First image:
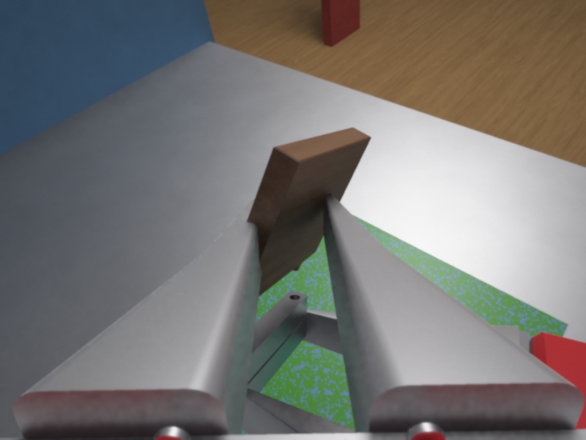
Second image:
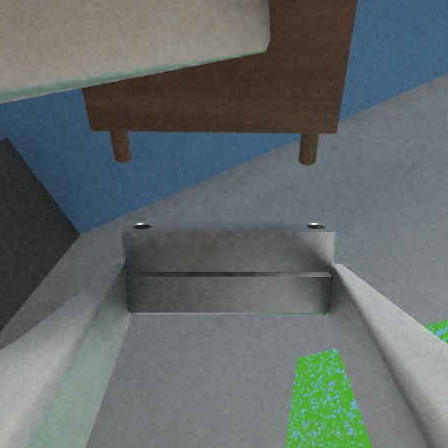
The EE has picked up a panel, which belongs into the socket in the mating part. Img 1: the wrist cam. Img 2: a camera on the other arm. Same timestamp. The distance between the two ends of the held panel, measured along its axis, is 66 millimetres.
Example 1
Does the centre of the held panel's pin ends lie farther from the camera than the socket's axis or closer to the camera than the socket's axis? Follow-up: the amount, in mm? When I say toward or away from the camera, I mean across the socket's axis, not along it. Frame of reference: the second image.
Closer, 0.3 mm
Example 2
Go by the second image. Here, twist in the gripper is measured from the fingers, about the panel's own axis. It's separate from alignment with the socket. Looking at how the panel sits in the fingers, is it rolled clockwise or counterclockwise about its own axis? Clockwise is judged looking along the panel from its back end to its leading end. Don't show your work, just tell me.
Clockwise
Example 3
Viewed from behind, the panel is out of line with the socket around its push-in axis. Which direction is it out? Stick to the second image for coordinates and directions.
Clockwise
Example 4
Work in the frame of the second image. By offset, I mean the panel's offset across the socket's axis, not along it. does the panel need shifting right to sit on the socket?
yes
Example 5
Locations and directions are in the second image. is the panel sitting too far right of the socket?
no
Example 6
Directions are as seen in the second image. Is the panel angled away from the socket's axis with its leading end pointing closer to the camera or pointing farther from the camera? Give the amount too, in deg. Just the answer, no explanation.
Farther, 22°
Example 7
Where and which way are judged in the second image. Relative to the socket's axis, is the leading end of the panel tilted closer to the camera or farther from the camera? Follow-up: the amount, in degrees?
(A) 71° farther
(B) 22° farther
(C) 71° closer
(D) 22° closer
B
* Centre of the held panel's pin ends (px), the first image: (265, 290)
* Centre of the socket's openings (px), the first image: (269, 321)
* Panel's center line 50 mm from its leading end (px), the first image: (312, 183)
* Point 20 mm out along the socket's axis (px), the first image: (269, 279)
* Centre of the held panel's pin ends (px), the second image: (214, 161)
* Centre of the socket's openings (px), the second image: (228, 226)
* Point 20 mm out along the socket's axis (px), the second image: (228, 146)
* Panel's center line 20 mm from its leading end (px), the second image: (212, 81)
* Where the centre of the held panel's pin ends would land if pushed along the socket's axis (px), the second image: (215, 226)
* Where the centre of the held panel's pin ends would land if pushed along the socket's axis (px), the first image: (266, 326)
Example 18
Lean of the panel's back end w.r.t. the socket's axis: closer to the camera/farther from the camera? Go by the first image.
Closer
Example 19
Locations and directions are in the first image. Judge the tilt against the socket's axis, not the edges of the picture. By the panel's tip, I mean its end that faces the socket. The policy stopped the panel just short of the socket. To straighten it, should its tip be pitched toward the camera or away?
Its tip should be pitched toward the camera.
